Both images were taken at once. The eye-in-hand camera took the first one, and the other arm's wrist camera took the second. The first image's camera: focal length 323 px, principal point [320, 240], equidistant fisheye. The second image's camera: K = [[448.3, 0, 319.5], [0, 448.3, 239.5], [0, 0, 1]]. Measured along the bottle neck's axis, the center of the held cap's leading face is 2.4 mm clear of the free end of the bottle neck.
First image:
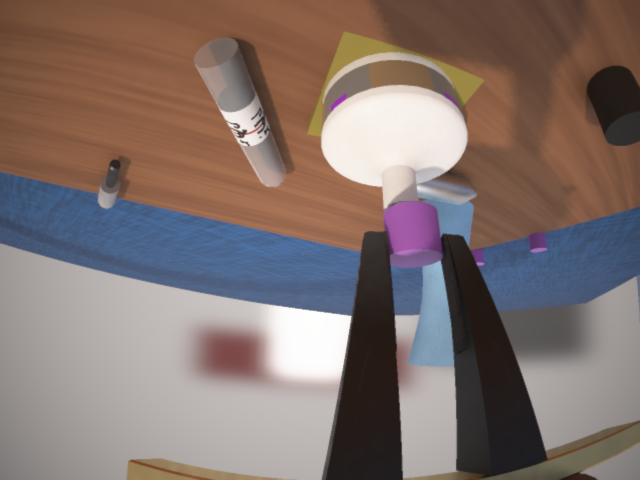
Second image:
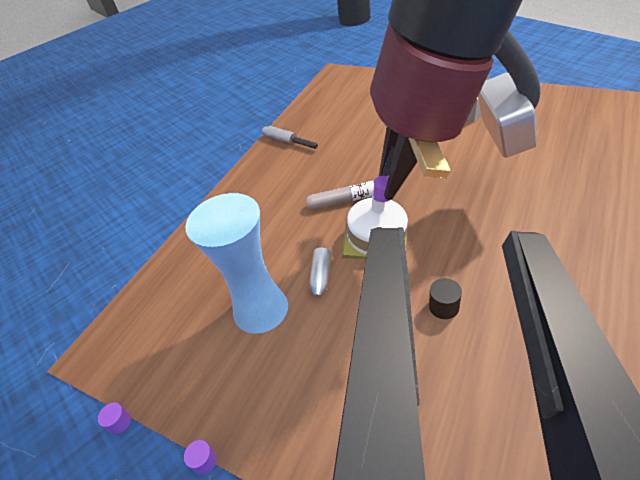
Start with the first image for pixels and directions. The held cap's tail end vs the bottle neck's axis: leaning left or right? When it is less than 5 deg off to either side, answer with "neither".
neither
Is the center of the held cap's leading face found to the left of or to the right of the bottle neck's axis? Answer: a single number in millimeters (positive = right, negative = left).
+2
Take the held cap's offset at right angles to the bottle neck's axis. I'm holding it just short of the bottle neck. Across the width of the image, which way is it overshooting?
To the right.
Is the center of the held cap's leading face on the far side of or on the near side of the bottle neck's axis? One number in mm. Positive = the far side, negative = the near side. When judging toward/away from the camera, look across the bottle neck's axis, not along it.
-2
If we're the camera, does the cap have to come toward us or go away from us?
away from us
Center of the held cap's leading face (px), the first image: [410, 213]
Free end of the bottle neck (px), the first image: [401, 210]
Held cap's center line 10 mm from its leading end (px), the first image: [413, 248]
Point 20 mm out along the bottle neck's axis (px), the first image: [406, 279]
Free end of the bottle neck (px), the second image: [378, 197]
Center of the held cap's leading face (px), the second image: [383, 195]
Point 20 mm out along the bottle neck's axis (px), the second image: [380, 176]
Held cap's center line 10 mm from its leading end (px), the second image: [383, 185]
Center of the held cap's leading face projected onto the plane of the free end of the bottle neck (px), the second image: [382, 198]
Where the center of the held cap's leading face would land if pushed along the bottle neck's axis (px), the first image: [409, 205]
